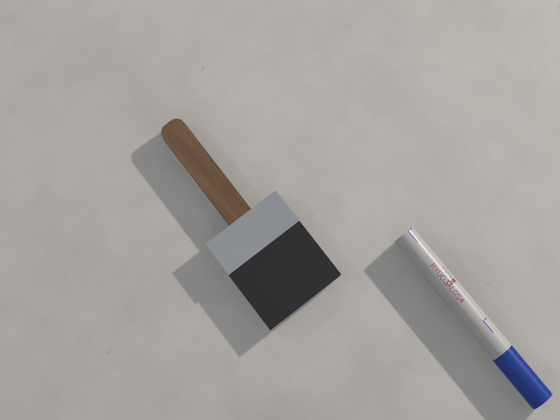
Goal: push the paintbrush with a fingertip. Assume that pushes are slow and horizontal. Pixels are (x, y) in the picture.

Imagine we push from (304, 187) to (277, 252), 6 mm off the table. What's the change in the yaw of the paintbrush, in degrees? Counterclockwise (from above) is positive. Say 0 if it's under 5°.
-24

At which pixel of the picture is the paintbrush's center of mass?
(250, 230)

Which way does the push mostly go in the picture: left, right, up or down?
down
